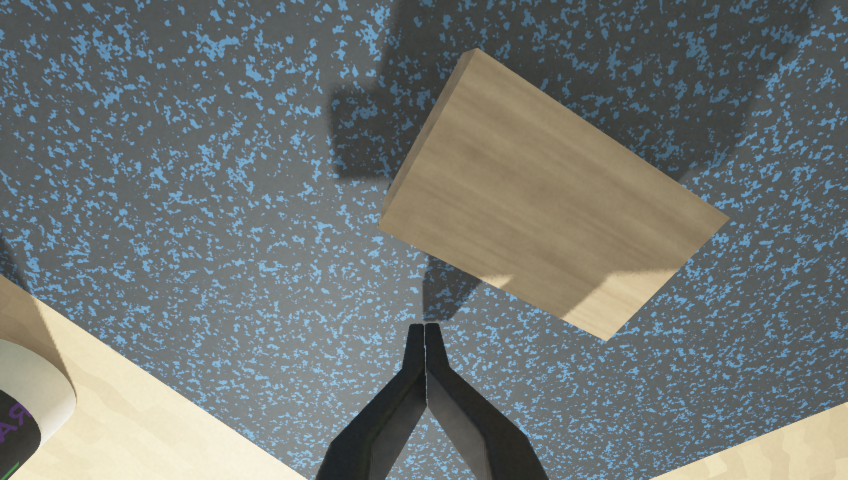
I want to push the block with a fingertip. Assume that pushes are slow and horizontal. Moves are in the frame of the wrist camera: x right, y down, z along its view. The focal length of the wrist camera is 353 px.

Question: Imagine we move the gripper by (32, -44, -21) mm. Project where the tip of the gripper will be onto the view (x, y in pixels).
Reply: (538, 208)

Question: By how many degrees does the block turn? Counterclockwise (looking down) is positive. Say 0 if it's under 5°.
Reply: 0
